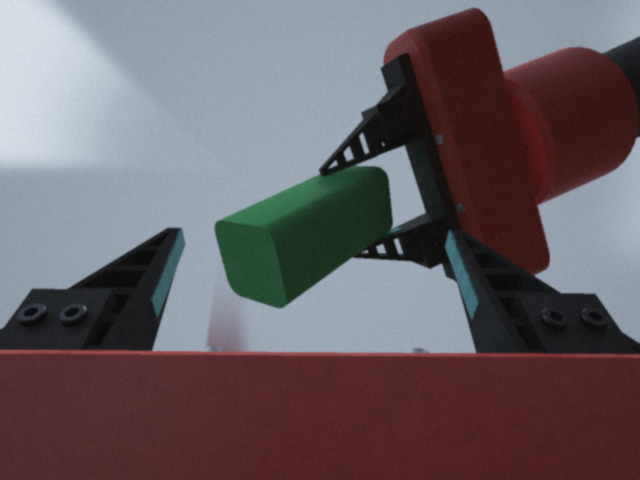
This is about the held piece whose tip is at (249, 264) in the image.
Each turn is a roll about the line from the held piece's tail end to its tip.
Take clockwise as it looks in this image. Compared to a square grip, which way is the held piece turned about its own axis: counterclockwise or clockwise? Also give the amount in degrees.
14 deg clockwise

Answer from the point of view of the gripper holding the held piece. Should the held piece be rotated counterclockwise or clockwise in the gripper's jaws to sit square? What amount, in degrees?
14 deg clockwise

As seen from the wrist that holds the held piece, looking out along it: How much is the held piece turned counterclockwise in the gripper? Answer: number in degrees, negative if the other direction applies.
14
